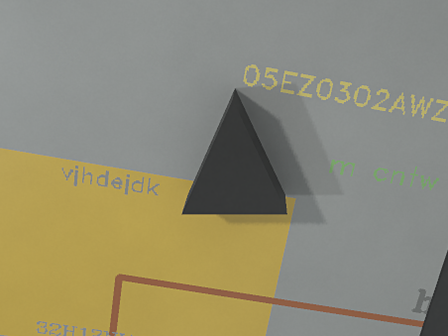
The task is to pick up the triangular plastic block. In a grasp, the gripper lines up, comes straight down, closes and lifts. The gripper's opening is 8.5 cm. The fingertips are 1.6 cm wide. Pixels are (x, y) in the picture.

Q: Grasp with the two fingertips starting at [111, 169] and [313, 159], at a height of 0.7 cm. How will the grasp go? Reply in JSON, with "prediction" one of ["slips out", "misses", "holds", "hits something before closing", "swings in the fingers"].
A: {"prediction": "holds"}
